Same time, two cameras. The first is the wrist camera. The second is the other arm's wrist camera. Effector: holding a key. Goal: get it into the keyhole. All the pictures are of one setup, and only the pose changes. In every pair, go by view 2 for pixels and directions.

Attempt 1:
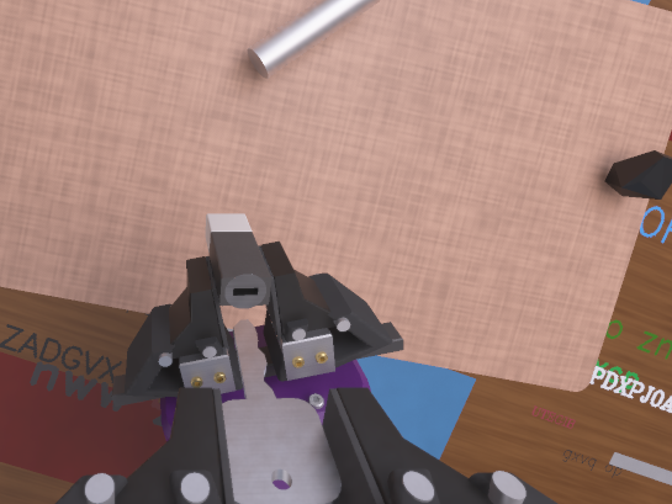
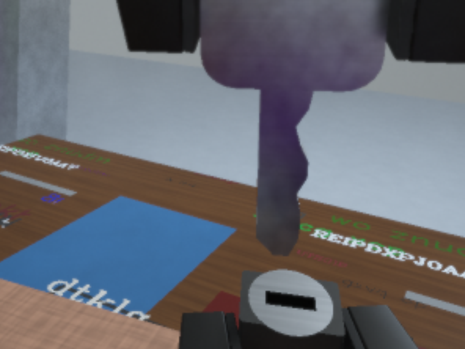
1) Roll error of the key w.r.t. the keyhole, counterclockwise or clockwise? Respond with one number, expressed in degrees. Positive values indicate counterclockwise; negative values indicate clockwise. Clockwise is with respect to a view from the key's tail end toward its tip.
2

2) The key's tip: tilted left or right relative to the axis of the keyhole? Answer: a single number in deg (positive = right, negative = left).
2

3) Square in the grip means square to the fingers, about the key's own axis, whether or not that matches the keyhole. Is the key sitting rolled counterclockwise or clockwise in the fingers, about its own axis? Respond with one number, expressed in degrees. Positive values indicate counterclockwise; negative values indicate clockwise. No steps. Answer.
2

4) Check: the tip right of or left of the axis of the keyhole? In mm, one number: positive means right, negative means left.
-2.3

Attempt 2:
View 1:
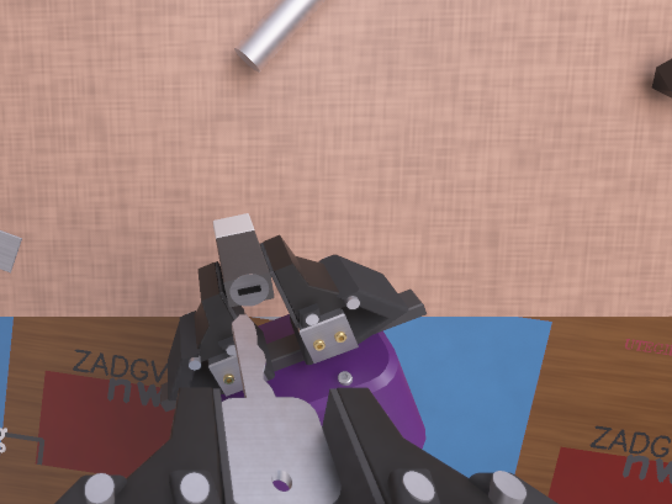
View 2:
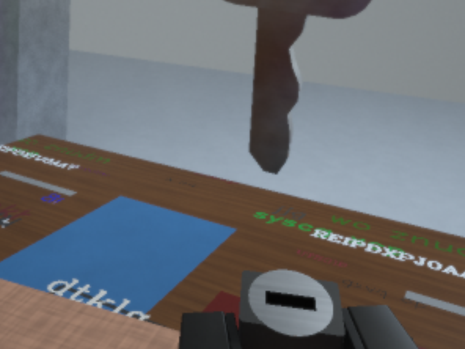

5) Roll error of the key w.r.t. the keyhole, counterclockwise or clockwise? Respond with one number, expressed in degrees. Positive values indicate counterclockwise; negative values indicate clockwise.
-14

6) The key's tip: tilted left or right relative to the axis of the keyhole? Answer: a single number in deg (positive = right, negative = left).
0

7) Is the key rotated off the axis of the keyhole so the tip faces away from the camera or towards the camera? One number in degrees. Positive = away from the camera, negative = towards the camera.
3

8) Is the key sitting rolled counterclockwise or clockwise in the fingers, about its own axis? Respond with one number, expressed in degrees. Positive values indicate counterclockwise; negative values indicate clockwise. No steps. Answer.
0

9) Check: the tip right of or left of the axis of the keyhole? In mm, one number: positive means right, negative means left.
-4.7

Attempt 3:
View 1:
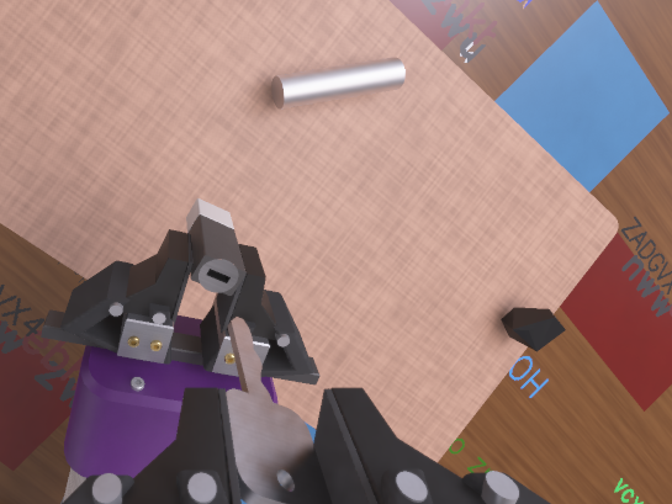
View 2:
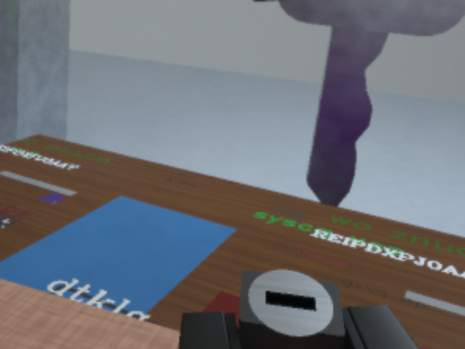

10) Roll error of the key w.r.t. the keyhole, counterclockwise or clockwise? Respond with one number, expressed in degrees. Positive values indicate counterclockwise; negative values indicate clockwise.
-2

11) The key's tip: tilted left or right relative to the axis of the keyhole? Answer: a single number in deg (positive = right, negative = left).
-3

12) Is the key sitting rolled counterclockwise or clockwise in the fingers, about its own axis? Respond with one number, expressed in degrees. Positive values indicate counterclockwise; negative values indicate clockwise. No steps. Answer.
-28

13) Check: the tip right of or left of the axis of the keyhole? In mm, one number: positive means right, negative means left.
4.0

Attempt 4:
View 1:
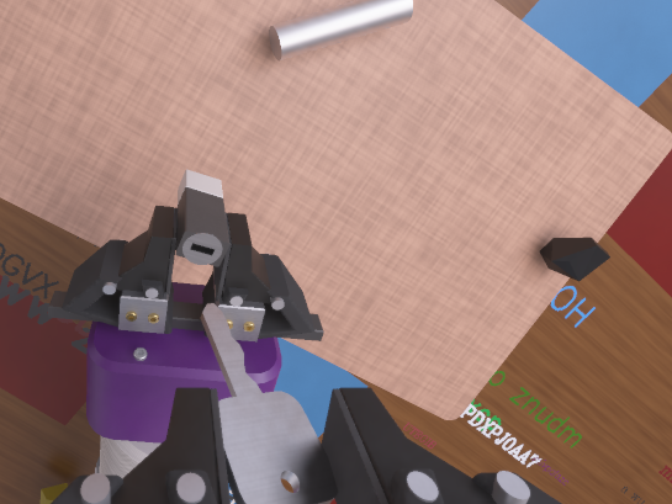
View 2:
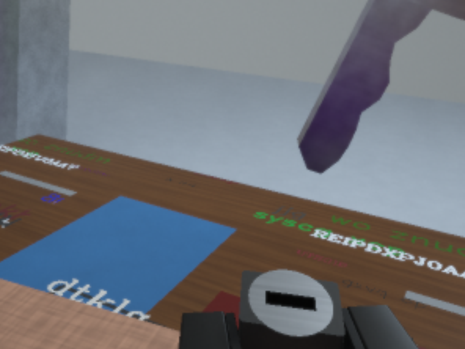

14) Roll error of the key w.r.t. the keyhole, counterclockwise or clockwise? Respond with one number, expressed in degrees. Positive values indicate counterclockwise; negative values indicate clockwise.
3

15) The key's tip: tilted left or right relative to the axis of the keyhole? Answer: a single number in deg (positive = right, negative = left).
-18

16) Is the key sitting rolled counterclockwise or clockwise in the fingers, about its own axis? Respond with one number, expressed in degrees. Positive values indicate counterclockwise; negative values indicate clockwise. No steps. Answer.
-15

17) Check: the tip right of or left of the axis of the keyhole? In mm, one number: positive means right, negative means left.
1.2
